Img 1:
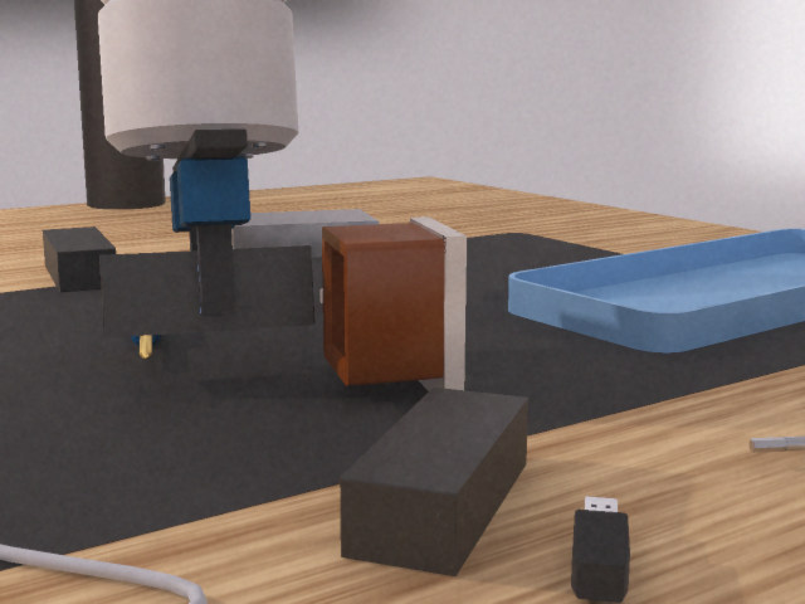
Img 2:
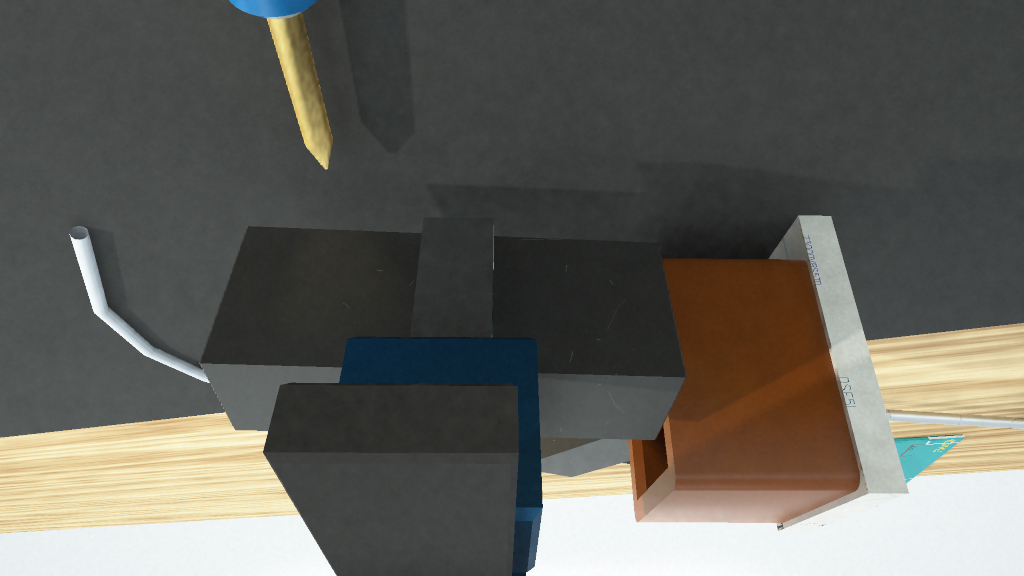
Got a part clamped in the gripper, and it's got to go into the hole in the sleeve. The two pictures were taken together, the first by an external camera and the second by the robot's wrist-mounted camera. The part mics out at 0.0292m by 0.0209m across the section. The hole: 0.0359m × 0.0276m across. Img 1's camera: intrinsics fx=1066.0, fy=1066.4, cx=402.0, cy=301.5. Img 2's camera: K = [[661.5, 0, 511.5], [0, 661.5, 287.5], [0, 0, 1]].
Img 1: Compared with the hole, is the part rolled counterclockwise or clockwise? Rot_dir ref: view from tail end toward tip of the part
counterclockwise

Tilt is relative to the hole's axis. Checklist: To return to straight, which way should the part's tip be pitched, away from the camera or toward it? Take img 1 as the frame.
The tip should be pitched 3° away from the camera.

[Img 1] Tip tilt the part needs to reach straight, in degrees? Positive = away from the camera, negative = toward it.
+3°

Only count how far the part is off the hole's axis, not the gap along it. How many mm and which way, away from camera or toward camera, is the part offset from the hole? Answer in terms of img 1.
30 mm away from the camera.

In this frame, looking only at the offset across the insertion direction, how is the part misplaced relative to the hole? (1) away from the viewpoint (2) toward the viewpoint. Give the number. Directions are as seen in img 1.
1
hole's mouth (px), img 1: (334, 303)
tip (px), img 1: (309, 284)
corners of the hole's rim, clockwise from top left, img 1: (325, 246), (342, 260), (343, 364), (327, 343)
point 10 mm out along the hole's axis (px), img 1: (306, 305)
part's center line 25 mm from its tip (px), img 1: (242, 288)
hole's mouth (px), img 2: (641, 394)
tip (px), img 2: (658, 340)
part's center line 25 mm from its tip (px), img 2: (521, 335)
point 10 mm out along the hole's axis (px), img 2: (597, 394)
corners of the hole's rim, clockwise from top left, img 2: (646, 294), (664, 459), (638, 489), (624, 345)
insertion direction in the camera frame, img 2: [1.00, 0.01, 0.02]
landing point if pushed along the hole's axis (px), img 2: (674, 340)
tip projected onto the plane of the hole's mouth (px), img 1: (317, 284)

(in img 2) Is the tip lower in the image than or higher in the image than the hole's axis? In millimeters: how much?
11 mm higher

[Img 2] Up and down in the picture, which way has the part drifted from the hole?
Up
